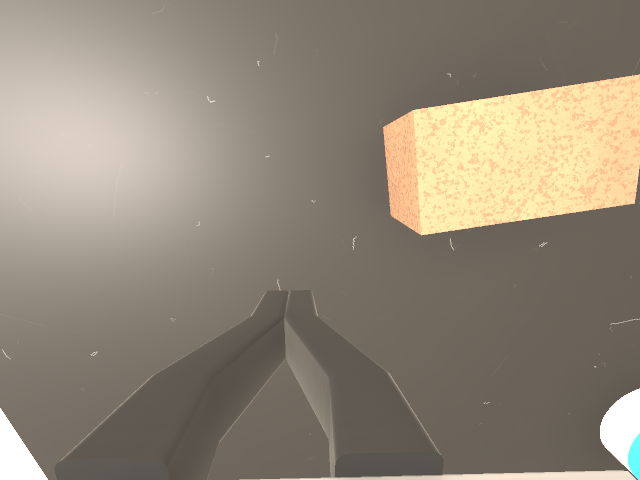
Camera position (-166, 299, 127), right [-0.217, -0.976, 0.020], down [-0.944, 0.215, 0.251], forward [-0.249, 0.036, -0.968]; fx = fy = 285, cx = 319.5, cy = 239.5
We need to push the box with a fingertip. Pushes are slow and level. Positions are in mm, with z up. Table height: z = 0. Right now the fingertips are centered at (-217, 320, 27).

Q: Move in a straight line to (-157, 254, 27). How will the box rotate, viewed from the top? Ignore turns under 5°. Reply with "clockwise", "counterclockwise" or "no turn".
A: clockwise
